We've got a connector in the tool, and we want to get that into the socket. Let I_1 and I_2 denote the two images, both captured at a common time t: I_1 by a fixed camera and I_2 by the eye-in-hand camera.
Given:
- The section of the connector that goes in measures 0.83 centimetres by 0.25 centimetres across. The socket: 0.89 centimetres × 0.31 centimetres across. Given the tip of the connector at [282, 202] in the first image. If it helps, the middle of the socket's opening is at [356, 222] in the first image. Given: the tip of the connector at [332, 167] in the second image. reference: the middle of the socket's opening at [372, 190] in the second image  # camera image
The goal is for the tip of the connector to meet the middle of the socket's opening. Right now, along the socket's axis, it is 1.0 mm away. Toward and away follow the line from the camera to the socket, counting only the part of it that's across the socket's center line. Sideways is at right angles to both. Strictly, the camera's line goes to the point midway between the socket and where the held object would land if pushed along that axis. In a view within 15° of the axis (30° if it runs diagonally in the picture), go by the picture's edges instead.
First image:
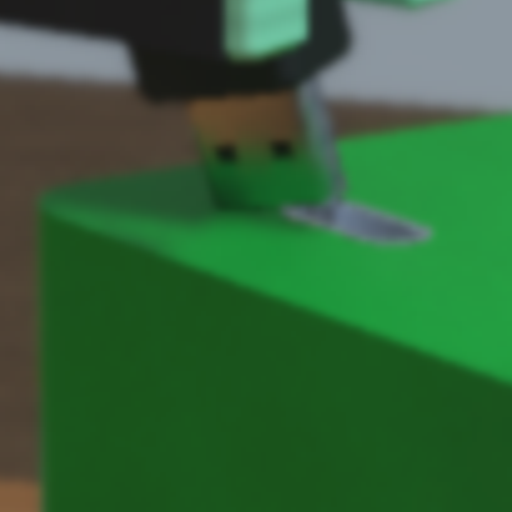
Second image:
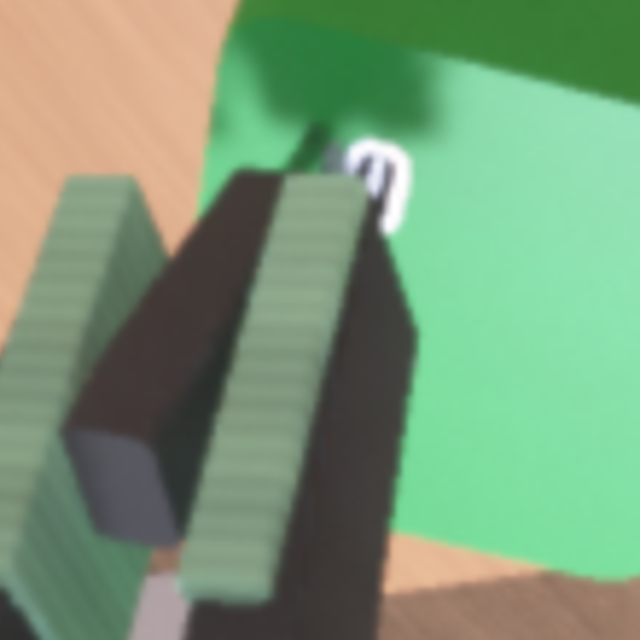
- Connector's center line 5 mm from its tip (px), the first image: [258, 113]
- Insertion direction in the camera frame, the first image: [-0.03, 0.93, 0.36]
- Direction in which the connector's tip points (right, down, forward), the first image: [0.22, 0.89, 0.39]
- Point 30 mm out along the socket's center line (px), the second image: [286, 536]
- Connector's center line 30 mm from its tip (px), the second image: [146, 446]
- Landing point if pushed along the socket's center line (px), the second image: [335, 157]
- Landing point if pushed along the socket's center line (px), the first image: [281, 220]
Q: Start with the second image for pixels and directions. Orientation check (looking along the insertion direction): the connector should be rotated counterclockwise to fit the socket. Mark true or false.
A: False
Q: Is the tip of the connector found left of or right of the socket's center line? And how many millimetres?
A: Left, 3.2 mm
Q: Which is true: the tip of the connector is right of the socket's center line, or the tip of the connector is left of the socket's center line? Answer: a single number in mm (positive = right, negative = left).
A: -3.2
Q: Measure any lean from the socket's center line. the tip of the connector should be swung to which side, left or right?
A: left
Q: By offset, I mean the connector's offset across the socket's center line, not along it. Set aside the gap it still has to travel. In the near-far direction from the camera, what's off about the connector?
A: It's too near the camera.
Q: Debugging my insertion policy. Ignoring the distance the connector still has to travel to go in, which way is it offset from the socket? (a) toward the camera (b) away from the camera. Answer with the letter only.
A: a
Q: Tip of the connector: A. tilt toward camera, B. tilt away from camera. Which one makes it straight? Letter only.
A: A
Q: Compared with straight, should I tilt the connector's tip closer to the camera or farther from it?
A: Closer to the camera.
